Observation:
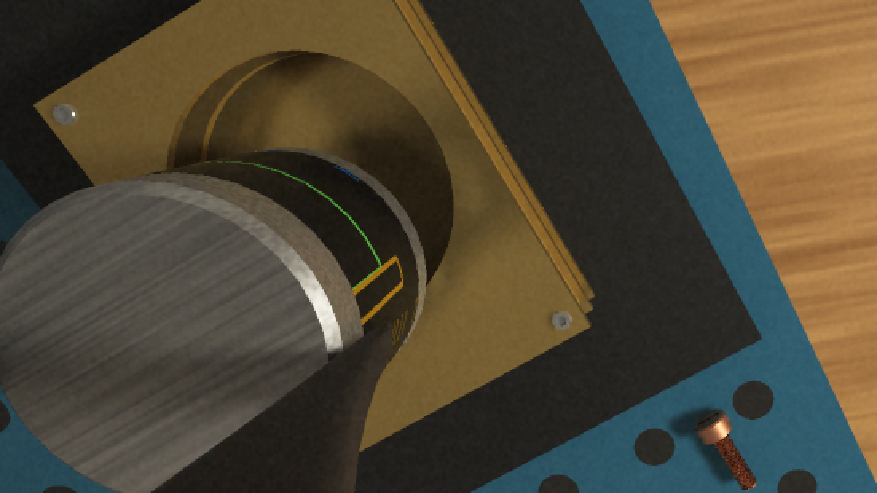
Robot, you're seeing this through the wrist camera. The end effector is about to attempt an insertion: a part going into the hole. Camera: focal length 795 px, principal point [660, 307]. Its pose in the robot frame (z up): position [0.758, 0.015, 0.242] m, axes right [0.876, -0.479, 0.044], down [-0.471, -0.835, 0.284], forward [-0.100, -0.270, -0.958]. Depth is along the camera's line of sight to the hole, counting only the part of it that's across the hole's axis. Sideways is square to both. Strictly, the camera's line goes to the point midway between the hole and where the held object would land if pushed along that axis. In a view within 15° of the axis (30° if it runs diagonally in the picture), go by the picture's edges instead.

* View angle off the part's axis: 25°
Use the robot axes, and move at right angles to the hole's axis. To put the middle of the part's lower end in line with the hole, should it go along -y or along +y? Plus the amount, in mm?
14.1 mm +y
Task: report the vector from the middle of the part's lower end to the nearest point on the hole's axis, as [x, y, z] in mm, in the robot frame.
[10.6, 14.1, 0.0]
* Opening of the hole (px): [311, 197]
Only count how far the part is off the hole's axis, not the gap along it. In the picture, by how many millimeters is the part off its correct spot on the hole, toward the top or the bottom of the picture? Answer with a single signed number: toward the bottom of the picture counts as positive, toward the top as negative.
+14.6 mm
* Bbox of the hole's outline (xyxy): [166, 51, 453, 329]
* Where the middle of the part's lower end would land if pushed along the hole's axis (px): [310, 266]
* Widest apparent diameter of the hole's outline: 300 px
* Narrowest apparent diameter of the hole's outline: 265 px
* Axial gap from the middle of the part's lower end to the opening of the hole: 2.7 mm
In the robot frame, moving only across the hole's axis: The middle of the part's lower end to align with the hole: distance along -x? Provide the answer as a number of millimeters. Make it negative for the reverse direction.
-10.6
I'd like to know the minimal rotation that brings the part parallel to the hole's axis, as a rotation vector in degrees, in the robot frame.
[0, 0, 0]
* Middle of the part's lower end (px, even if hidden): [306, 268]
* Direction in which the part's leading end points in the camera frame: [-0.04, -0.28, 0.96]
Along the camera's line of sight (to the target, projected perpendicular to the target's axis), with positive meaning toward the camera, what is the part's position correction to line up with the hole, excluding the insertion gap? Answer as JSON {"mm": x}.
{"mm": 10.0}
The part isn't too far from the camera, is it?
Yes, it is.
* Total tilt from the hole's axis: 0°
